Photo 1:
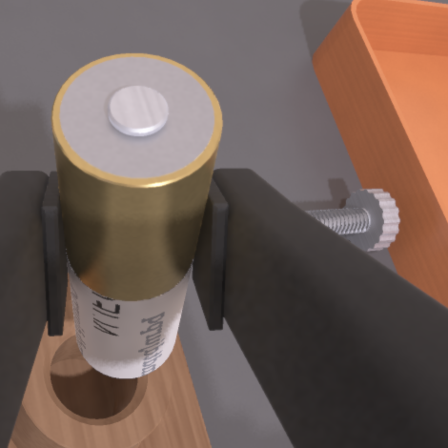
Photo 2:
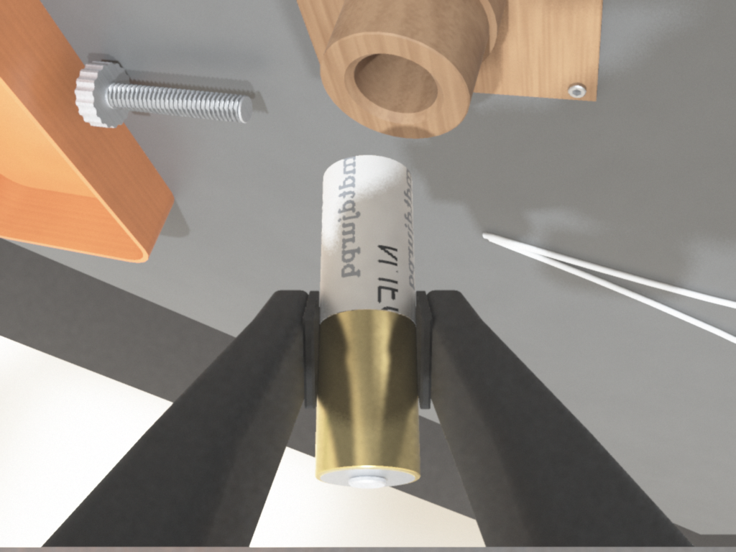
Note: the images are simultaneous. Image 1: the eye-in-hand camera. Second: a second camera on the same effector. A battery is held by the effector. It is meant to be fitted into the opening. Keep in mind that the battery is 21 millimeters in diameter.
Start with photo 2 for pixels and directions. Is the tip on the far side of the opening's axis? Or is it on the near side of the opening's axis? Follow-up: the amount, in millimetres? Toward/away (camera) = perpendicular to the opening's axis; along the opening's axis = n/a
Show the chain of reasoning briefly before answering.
Photo 2: tip at [367, 179], opening at [393, 90]
Photo 1: tip at [126, 330], opening at [96, 371]
Let g be the gap along the axis, d the offset away from photo 2's camera, and s the offset to the right in photo 2
s ≈ 0.9 mm
In photo 2 it looks 21.2 mm out along the axis: 0.79 g + 0.62 d = 21.2
In photo 1 it looks 10.2 mm out along the axis: 0.4 g + 0.81 d - 0.43 s = 10.2
Solving: g = 27.1 mm, d = -0.3 mm
=> 0.3 mm to the near side
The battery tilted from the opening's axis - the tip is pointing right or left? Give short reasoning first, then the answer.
Tip at [367, 179]
50 mm back along its center line: [367, 381]
If it were straight, that would be at [302, 372]
The difference has a component of 64.1 px right
At about 4.76 px/mm, that's 64.1 / 4.76 = 13.5 mm
Its tail end leans asin(13.5 / 50) = 16° that way, so its tip points left
=> Left
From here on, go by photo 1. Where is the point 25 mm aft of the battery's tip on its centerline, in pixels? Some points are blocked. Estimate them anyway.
[129, 277]
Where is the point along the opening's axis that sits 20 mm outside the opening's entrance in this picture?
[120, 342]
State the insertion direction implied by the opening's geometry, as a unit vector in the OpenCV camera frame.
[-0.35, 0.49, 0.80]
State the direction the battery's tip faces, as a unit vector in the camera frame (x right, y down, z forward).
[-0.08, 0.50, 0.86]
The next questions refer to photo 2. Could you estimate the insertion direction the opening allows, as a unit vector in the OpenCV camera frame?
[0.27, -0.87, 0.42]
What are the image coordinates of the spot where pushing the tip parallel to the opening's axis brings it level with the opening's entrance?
[397, 91]
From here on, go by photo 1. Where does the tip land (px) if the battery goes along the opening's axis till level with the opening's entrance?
[93, 372]
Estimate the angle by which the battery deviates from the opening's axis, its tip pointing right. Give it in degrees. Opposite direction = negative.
16
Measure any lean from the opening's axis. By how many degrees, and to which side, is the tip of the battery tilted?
16° to the right
